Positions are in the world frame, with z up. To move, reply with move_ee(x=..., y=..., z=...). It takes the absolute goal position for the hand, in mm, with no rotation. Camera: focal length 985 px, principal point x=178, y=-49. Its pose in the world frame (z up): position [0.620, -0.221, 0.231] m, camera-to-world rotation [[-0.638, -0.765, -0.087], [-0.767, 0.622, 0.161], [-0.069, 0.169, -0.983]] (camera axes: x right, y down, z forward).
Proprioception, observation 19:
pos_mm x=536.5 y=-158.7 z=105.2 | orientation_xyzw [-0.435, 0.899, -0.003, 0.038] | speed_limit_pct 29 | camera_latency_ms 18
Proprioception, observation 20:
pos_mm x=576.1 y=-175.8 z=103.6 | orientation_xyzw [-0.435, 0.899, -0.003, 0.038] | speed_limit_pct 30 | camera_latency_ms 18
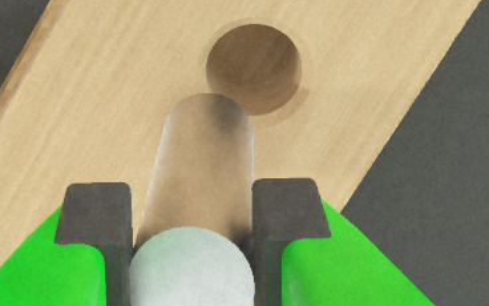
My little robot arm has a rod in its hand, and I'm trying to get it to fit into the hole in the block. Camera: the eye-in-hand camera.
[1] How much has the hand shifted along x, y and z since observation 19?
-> x=39.6 y=-17.1 z=-1.6

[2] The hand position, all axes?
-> x=576.1 y=-175.8 z=103.6

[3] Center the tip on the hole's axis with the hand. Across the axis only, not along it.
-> move_ee(x=579.1, y=-189.2, z=103.5)
